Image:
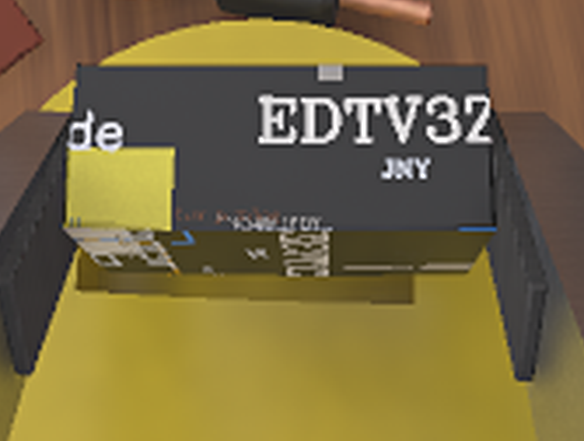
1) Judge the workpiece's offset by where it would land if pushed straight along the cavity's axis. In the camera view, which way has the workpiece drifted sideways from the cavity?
To the right
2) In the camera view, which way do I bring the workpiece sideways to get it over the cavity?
To the left
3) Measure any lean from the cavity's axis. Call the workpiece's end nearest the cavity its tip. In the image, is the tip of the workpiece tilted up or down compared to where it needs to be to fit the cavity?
down
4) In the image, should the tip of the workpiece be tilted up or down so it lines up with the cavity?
up
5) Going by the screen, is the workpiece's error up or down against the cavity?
The error is up on the screen.
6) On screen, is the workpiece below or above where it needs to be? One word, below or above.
above
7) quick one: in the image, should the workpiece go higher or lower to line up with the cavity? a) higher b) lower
b
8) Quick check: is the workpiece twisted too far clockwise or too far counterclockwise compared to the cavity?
counterclockwise
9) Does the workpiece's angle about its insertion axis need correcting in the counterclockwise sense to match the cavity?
No.
